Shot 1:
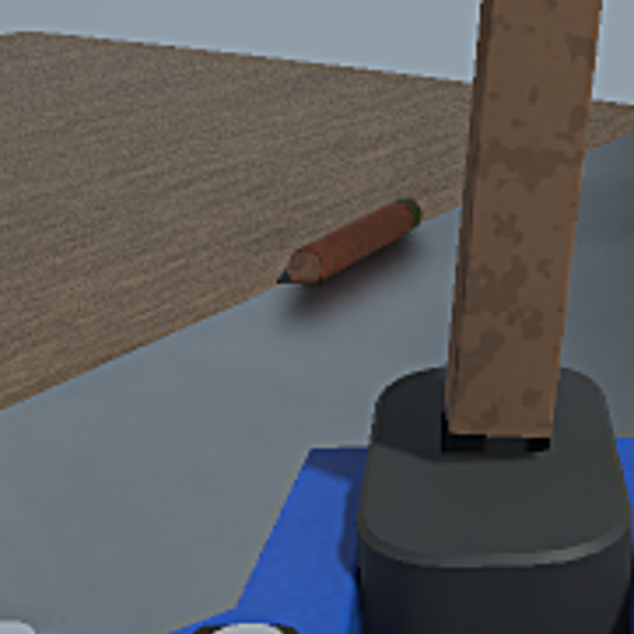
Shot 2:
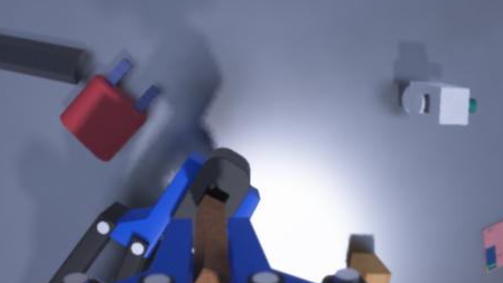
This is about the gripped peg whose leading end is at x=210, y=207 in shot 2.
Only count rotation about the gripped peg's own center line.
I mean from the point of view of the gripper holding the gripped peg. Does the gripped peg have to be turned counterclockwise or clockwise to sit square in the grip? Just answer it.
Counterclockwise

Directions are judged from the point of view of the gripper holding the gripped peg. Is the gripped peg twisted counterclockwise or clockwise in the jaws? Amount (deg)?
27.4 degrees clockwise

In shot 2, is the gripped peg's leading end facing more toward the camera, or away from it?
Away

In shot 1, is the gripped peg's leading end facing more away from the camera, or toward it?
Away
